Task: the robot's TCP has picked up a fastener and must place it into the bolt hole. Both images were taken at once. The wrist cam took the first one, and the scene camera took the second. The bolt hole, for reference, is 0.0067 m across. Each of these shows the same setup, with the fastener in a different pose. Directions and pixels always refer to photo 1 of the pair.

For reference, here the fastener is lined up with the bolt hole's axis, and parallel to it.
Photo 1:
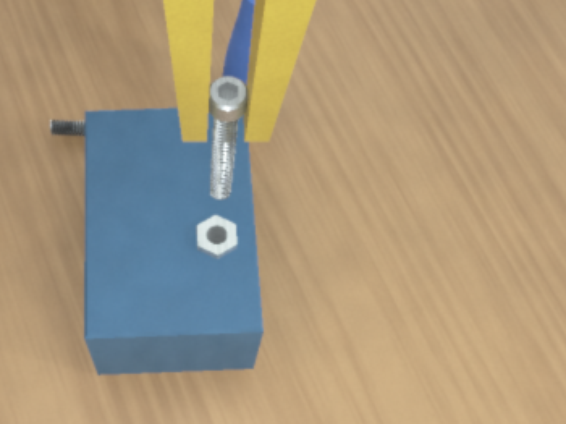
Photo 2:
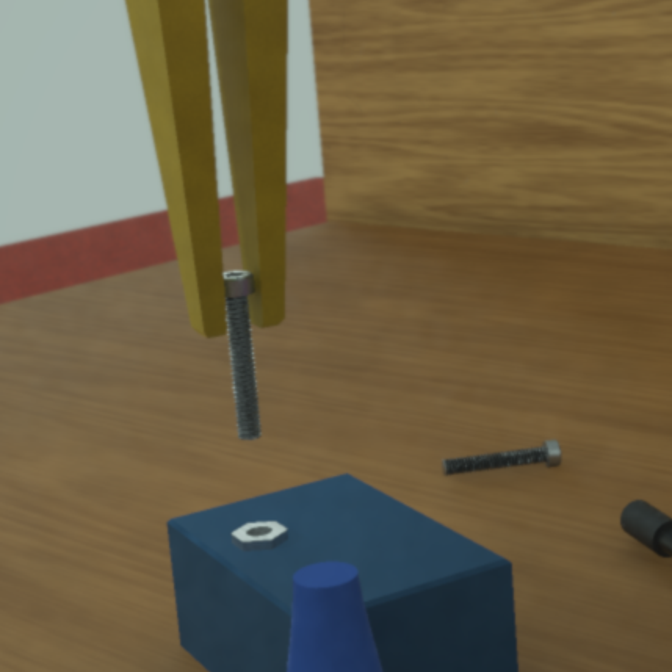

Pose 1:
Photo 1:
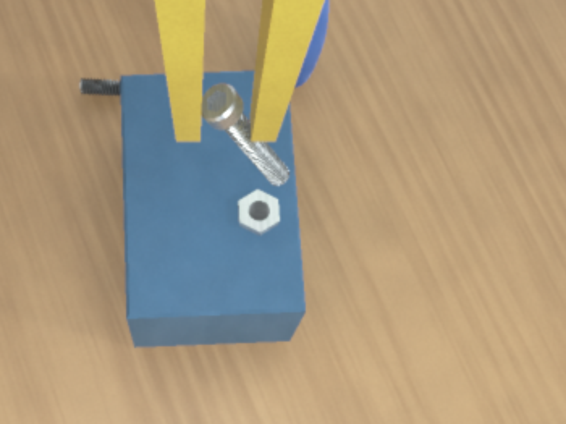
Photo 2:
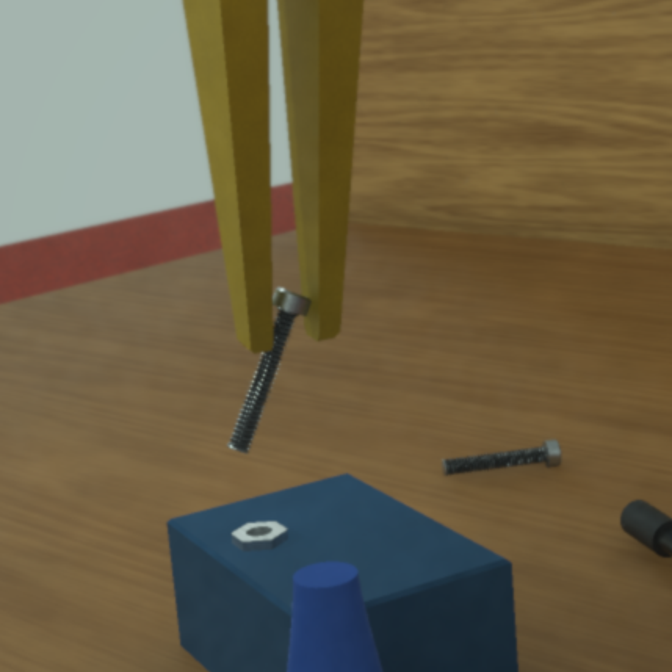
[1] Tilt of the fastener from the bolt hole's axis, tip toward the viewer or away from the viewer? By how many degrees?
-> 8° away

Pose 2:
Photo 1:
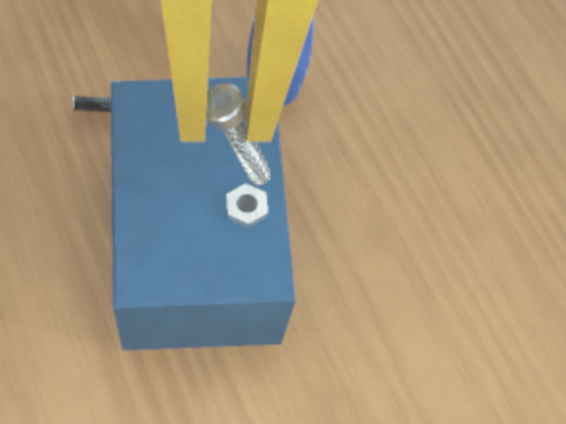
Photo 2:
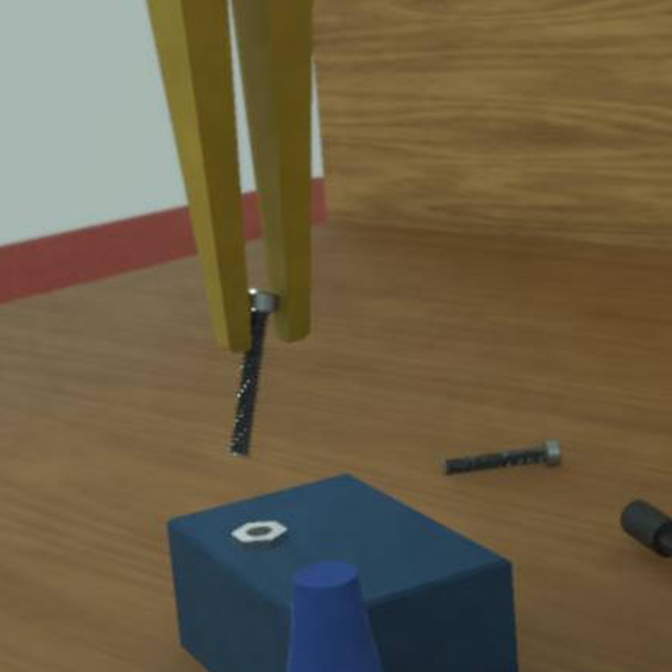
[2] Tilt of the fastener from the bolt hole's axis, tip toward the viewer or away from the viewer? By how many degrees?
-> 12° away

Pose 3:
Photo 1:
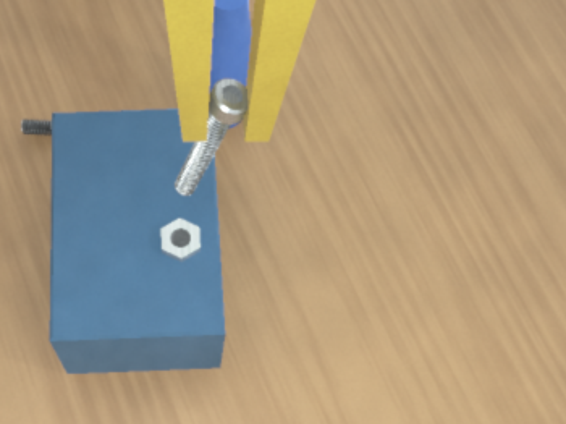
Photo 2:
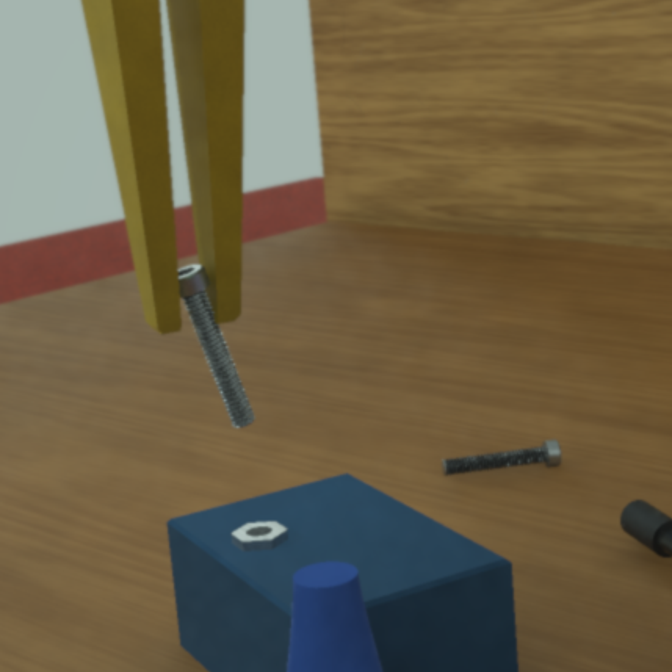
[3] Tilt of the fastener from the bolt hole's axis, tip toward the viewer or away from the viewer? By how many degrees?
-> 0°
